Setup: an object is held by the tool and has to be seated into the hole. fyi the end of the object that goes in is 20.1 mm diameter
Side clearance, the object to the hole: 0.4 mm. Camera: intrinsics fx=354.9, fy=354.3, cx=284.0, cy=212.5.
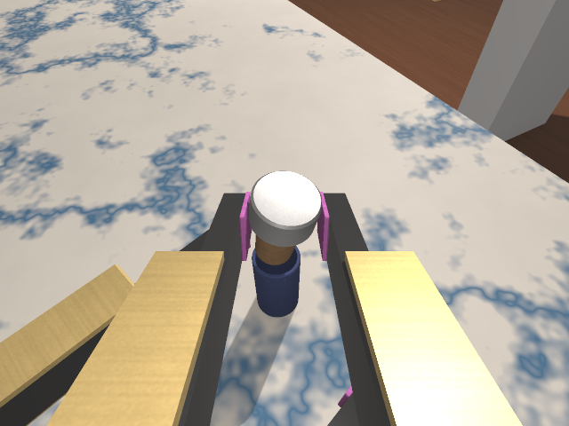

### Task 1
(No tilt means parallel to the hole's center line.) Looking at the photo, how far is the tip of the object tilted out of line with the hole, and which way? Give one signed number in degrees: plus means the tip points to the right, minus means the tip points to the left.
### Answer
-9°
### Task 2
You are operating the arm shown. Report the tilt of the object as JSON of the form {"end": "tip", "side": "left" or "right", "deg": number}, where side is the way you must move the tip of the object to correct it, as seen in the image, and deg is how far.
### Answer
{"end": "tip", "side": "right", "deg": 9}
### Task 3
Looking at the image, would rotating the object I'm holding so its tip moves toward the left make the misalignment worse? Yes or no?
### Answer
Yes
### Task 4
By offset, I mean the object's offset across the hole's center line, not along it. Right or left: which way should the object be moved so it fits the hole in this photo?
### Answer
right
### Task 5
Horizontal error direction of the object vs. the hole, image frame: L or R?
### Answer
L
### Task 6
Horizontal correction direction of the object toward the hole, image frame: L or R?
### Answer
R
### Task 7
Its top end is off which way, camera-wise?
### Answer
Toward the camera.
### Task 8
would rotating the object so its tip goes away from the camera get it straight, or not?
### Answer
no
